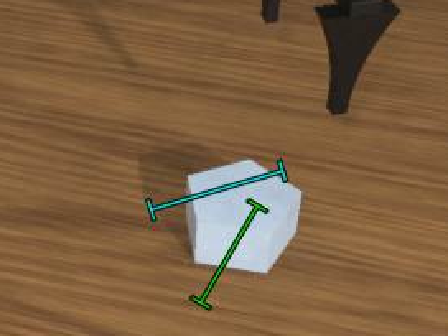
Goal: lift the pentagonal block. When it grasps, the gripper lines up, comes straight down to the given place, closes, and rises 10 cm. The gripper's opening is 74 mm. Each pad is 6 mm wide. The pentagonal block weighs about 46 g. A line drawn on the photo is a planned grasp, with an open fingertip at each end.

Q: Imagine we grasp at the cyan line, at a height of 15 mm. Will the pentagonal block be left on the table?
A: No
